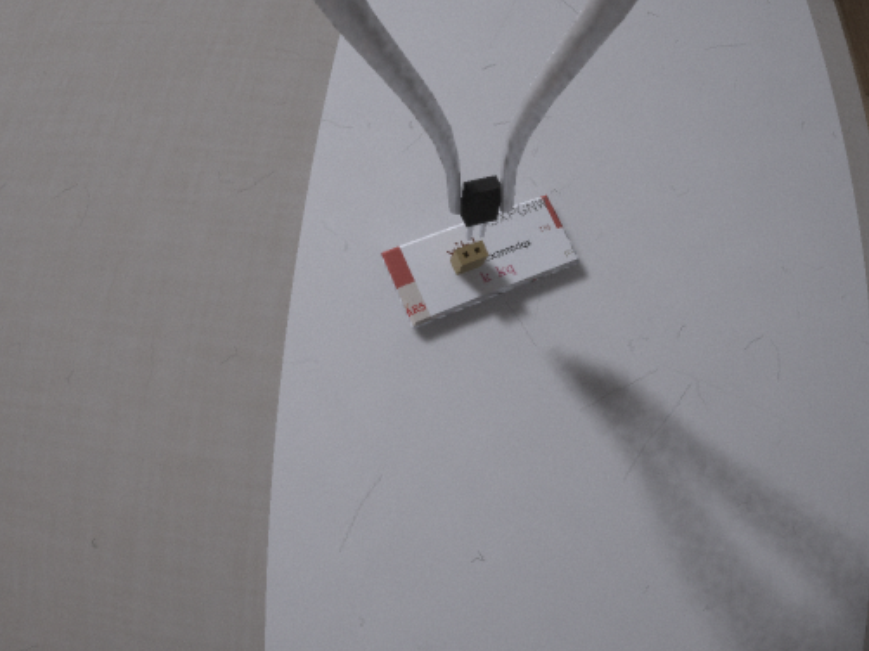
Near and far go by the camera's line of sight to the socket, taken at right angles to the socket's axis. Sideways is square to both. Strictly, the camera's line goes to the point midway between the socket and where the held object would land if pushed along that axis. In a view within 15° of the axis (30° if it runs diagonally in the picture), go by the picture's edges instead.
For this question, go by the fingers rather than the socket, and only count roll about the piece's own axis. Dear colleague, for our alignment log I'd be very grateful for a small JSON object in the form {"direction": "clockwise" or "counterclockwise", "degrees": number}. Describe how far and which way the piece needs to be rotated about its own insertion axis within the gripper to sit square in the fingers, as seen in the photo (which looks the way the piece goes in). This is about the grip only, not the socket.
{"direction": "clockwise", "degrees": 19}
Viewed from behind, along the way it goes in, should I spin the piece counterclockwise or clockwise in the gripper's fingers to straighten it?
clockwise
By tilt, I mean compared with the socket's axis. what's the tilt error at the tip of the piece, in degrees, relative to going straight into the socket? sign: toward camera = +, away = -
+12°
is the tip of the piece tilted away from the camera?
no
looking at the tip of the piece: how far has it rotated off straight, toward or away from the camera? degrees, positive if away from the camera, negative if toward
-12°
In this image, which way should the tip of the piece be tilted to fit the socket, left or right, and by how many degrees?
Left, 12 degrees
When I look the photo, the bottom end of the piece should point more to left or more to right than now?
left
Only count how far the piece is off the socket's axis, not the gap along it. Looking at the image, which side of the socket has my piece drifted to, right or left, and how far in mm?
Left, 1.2 mm
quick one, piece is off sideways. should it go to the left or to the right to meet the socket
to the right
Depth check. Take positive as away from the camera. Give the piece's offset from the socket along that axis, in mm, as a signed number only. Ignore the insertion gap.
-1.4
